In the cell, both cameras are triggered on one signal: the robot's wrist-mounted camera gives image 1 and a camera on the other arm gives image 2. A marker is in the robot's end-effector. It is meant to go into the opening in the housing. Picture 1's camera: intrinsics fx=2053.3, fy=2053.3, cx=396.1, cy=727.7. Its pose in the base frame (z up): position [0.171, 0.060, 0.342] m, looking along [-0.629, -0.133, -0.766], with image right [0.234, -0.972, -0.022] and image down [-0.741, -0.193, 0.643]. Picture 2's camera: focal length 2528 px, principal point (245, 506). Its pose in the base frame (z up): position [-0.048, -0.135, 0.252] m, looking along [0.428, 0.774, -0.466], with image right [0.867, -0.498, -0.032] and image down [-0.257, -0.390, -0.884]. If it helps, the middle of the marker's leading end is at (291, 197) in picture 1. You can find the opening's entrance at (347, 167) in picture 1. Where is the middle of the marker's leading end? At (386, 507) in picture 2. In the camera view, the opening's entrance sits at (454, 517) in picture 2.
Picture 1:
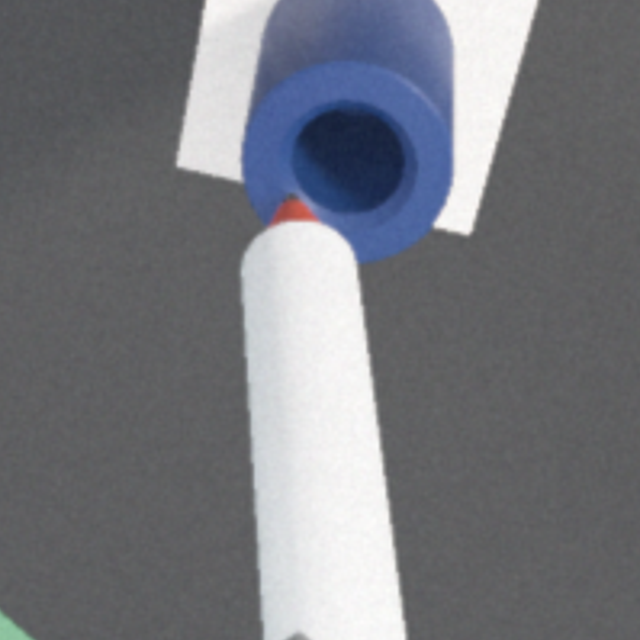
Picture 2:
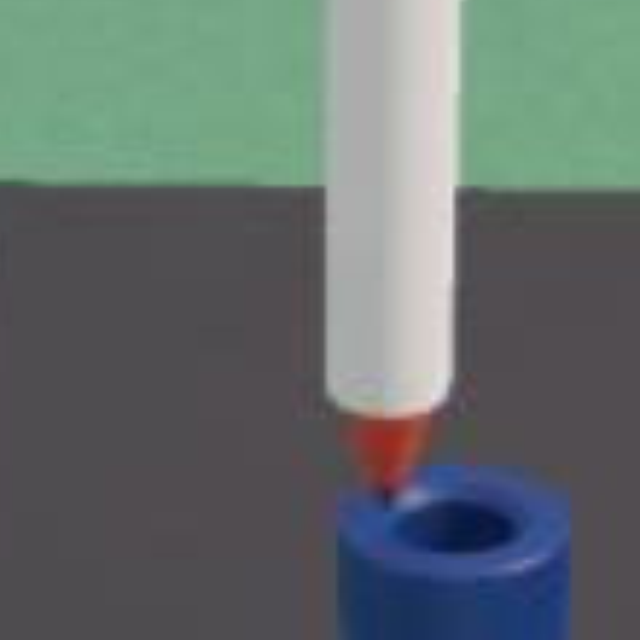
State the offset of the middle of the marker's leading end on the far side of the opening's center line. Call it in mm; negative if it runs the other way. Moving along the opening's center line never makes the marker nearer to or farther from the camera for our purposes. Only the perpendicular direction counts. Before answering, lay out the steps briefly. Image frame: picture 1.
Picture 1: leading end at (291, 197), opening at (347, 167)
Picture 2: leading end at (386, 507), opening at (454, 517)
Let g be the gap along the axis, d the offset away from picture 1's camera, and s the offset to the right in picture 1
s ≈ -5.6 mm
In picture 1 it looks 3.7 mm out along the axis: 0.42 g + 0.91 d + 0.03 s = 3.7
In picture 2 it looks 1.0 mm out along the axis: 0.88 g - 0.3 d - 0.36 s = 1.0
Solving: g = 0.3 mm, d = 4.1 mm
So: 4.1

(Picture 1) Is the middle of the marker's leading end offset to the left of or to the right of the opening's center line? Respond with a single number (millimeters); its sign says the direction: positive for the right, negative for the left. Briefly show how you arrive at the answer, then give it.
Leading end at (291, 197), opening at (347, 167)
Gap along the axis ≈ 0.2 mm
Pushed straight in, it lands at (291, 196)
Its miss has a component of 52.0 px to the left
Scale that way ≈ 9.31 px/mm
Offset = 52.0 / 9.31 = 5.6 mm
So: -5.6

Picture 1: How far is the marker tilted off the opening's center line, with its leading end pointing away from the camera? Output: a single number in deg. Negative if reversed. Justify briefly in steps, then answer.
If it were straight, the marker would be seen about 26° from end-on
It's seen about 31° from end-on
Its tail end leans 31 - 26 = 5° further from the camera, so its leading end points nearer to the camera
So: -5

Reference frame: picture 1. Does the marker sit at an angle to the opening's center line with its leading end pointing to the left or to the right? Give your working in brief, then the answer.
Leading end at (291, 197)
50 mm back along its center line: (319, 485)
If it were straight, that would be at (257, 445)
The difference has a component of 66.3 px to the right
At about 11.11 px/mm, that's 66.3 / 11.11 = 6.0 mm
Its tail end leans asin(6.0 / 50) = 7° that way, so its leading end points to the left
So: Left

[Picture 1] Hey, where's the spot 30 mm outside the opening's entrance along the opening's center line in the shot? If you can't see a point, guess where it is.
(334, 303)

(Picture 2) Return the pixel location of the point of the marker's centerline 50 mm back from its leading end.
(392, 44)

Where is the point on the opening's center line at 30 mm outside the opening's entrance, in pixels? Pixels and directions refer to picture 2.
(456, 232)

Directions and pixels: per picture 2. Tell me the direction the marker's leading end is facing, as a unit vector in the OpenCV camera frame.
[0.02, 0.81, 0.59]

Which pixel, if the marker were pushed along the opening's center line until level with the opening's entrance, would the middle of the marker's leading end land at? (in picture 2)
(386, 509)
